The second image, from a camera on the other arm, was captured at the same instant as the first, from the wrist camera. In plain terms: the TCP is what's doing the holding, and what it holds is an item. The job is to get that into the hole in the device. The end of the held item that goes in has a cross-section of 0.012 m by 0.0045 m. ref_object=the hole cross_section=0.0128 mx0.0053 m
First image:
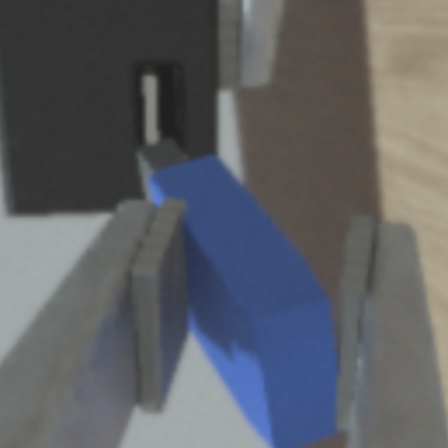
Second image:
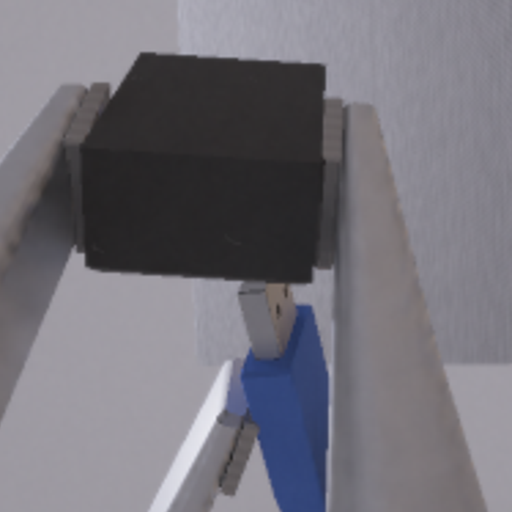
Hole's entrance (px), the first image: (158, 112)
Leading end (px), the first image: (162, 185)
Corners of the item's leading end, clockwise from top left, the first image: (135, 146), (172, 136), (187, 221), (152, 232)
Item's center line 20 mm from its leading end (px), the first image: (220, 265)
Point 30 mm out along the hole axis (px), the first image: (172, 229)
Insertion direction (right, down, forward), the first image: [-0.22, -0.53, 0.82]
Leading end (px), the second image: (259, 269)
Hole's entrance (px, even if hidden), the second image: (262, 210)
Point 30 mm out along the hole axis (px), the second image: (255, 384)
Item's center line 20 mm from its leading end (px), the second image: (287, 378)
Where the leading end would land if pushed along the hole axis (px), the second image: (262, 197)
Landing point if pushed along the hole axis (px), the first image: (157, 141)
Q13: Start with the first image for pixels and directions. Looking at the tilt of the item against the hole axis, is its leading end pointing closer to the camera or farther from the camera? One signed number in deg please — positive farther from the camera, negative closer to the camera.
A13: -1
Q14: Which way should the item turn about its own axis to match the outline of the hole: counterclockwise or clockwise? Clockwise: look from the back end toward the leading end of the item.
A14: Clockwise
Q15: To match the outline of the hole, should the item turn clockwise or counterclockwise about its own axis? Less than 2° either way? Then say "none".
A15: Clockwise
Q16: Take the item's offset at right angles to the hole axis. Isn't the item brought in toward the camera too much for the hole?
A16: No
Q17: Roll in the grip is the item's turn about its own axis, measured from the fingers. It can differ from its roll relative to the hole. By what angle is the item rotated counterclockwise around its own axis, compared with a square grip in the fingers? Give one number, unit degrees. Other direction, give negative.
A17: 8
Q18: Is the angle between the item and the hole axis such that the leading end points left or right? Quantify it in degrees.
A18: 15° left
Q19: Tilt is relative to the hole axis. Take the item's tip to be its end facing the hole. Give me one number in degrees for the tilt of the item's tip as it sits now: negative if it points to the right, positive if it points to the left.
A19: +15°
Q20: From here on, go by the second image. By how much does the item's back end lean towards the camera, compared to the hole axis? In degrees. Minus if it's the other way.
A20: 1
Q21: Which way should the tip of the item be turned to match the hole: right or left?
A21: Right
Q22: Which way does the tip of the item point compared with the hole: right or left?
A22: Left
